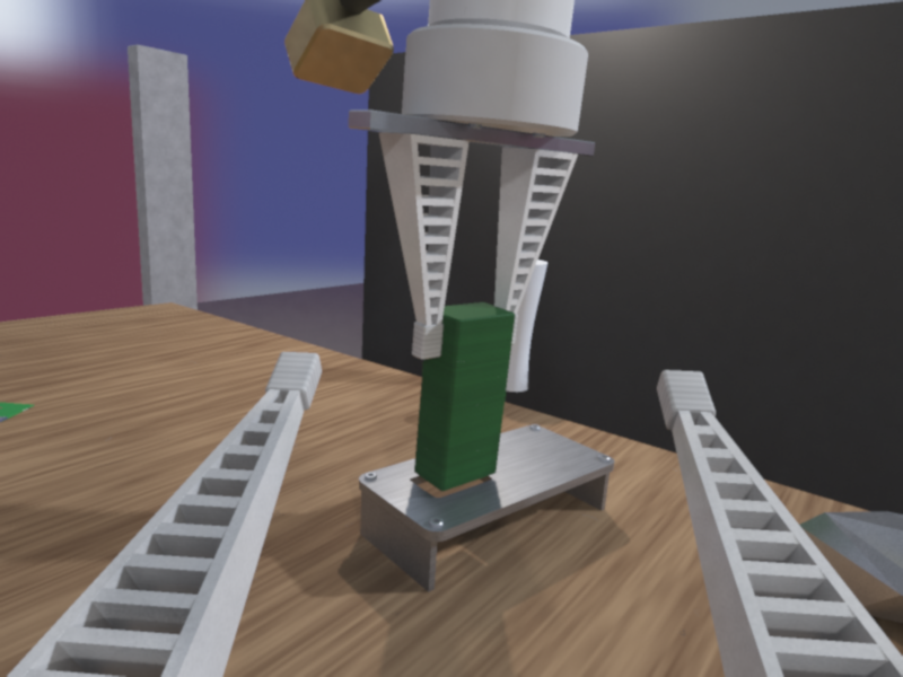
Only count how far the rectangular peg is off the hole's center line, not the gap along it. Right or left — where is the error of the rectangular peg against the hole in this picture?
Right
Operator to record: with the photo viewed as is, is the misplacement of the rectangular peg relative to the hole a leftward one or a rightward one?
Rightward
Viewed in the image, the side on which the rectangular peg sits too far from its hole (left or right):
Right
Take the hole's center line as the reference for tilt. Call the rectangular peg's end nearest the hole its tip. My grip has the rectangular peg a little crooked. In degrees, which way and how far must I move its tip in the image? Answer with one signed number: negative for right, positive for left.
-2°
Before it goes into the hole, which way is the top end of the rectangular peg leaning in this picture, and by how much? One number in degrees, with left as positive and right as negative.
-2°
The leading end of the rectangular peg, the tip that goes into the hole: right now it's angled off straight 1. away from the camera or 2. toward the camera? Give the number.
1
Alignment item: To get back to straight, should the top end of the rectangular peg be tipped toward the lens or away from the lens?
The top end should be tipped 2° away from the lens.
